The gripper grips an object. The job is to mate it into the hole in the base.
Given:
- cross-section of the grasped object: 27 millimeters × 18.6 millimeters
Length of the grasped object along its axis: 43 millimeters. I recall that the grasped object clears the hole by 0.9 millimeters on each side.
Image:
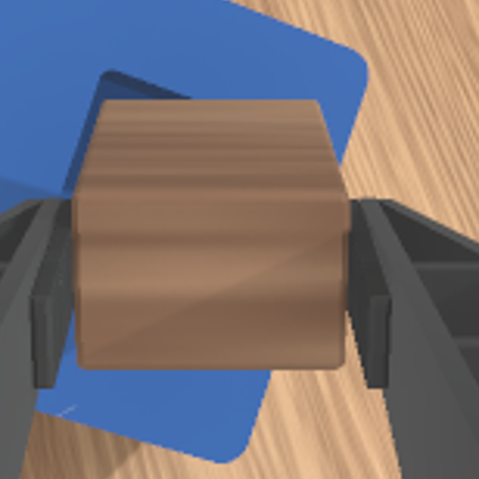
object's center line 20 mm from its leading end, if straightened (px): (260, 175)
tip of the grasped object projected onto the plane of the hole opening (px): (180, 166)
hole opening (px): (178, 173)
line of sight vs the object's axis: 15.3°
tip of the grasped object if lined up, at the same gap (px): (207, 176)

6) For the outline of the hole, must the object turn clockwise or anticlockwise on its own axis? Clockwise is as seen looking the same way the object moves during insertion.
clockwise

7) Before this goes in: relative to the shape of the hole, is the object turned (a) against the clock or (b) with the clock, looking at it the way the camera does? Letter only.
a

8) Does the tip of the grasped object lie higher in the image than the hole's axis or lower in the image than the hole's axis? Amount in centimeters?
higher, 0.09 cm

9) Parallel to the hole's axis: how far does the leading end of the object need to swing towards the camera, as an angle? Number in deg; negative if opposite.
14.5

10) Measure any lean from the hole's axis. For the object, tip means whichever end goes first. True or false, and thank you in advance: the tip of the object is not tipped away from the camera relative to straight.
False
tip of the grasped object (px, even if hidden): (210, 170)
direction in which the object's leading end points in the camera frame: [0.00, -0.30, 0.95]
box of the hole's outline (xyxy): [54, 65, 296, 276]
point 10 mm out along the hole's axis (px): (198, 175)
